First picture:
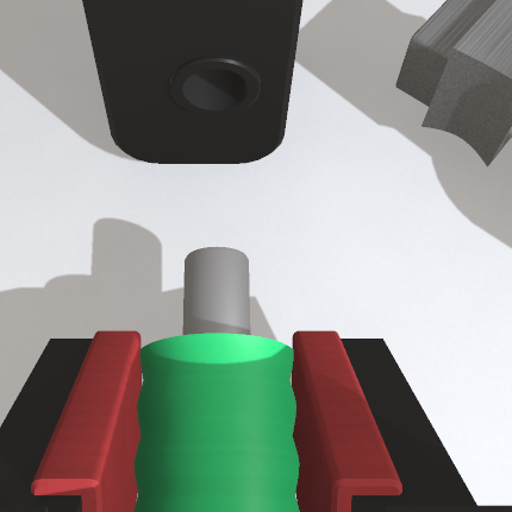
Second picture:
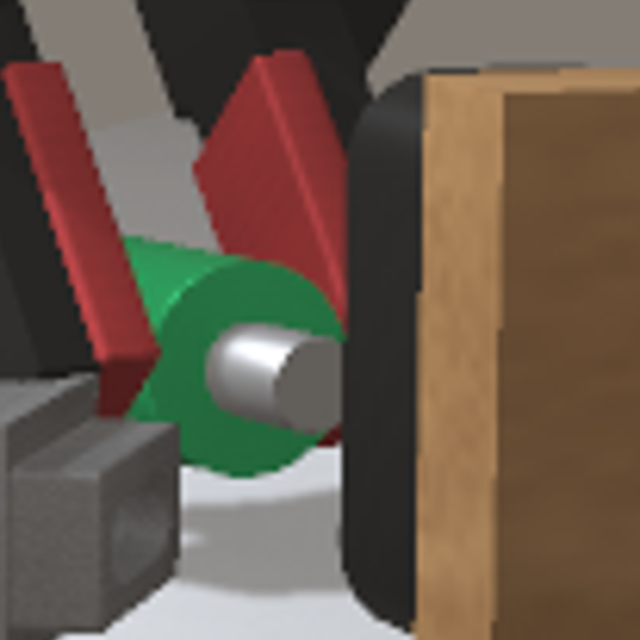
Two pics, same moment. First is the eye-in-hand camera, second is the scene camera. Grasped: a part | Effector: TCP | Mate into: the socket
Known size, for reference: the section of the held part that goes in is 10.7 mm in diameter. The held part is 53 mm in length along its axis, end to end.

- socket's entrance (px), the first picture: [215, 90]
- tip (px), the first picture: [216, 258]
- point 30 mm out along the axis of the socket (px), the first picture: [215, 239]
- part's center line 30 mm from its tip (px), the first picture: [216, 448]
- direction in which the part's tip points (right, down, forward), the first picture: [0.00, -0.88, 0.47]
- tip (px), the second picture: [316, 385]
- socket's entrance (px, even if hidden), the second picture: [452, 365]
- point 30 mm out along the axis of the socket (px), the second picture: [320, 321]
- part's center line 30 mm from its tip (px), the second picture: [195, 357]
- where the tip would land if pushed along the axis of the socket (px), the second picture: [449, 432]
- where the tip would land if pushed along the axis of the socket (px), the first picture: [216, 114]

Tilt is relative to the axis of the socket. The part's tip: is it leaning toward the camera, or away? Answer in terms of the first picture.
toward

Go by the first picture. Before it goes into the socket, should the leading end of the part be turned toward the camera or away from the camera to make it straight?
away

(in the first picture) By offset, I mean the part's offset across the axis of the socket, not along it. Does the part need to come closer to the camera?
Yes.
